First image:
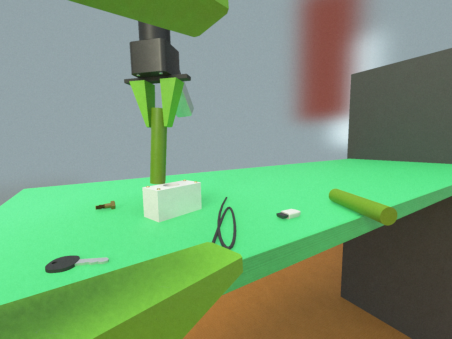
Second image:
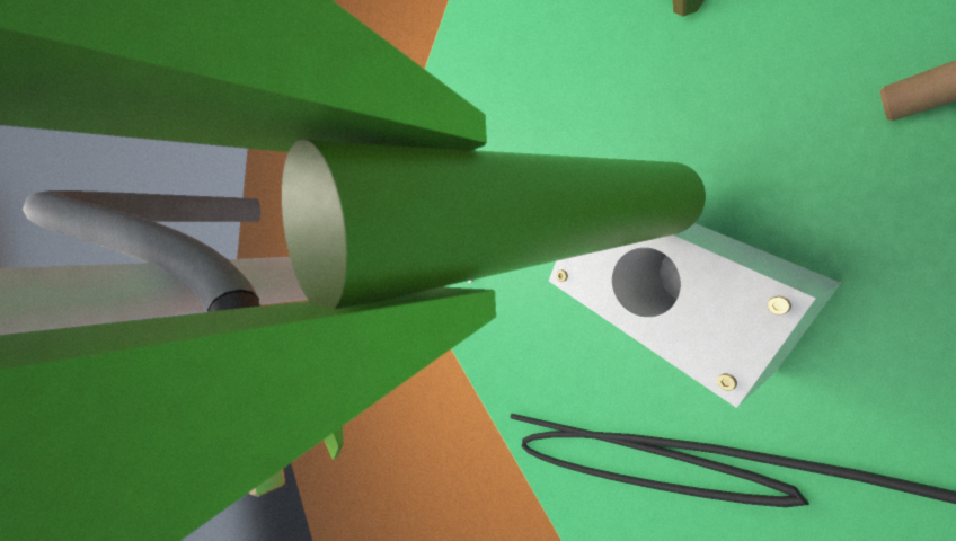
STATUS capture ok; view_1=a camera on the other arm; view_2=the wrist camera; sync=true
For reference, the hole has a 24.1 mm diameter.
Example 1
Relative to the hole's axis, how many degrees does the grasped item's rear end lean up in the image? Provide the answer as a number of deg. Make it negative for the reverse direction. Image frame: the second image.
-5
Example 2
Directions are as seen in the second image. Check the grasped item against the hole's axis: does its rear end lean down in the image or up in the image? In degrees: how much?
down, 5°
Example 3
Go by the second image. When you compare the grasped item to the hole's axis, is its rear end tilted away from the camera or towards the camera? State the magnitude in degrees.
0°
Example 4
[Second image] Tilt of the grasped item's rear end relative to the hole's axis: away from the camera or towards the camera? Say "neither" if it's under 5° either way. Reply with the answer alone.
neither
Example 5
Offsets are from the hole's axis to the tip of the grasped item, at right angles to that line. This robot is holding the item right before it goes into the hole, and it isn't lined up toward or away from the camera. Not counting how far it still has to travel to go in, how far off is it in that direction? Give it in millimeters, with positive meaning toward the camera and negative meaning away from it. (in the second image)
+9 mm
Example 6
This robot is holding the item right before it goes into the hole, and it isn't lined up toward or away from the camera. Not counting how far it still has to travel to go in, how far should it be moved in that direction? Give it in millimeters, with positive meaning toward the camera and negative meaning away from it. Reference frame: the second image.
-9 mm
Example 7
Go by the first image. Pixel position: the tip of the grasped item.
(157, 182)
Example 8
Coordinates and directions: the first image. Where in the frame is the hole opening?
(171, 185)
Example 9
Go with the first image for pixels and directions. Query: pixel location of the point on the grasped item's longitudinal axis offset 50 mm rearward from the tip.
(158, 150)
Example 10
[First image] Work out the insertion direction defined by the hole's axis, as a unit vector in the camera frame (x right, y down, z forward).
[0.02, 0.99, 0.12]
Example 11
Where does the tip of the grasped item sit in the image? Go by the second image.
(665, 199)
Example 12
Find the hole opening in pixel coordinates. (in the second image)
(643, 282)
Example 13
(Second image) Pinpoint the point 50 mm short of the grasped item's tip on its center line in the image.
(574, 207)
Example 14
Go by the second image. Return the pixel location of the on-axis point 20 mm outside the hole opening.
(612, 288)
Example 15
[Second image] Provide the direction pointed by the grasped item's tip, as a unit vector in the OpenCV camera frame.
[0.75, -0.16, 0.64]
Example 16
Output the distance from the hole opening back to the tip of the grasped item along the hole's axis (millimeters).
1 mm
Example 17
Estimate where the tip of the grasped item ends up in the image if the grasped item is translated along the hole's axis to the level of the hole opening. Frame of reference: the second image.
(667, 199)
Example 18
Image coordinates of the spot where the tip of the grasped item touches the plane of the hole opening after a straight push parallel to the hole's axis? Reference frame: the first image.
(157, 183)
